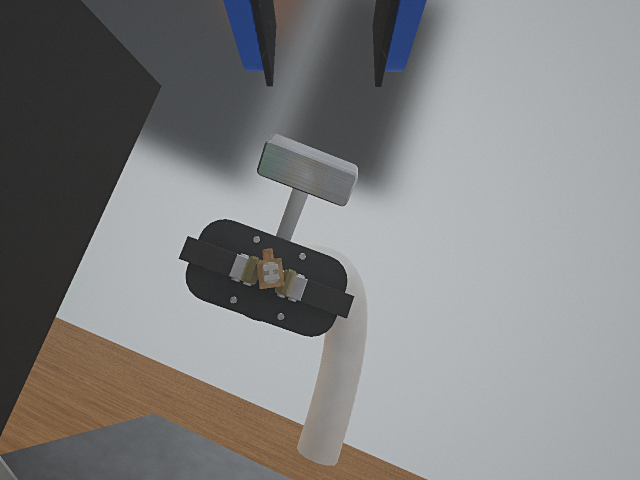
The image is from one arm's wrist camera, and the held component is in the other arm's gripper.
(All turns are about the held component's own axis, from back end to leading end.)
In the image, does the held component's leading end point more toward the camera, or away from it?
toward

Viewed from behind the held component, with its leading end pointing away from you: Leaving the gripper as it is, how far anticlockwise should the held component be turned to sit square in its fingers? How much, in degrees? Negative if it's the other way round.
+27.4

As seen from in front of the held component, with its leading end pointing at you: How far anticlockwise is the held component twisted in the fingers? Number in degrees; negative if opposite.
+27.4
